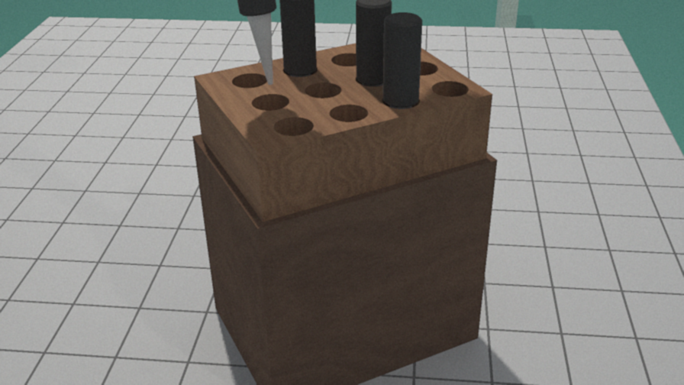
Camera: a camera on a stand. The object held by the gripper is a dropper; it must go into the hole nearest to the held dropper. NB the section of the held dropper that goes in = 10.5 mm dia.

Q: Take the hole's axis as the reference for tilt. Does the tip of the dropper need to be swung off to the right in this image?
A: No.
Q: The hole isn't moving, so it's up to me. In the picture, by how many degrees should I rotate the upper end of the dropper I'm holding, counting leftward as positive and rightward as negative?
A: -5°
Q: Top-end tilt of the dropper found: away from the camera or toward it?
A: The top end is tilted 9° away from the camera.
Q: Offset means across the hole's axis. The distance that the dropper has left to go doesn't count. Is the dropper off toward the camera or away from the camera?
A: away from the camera
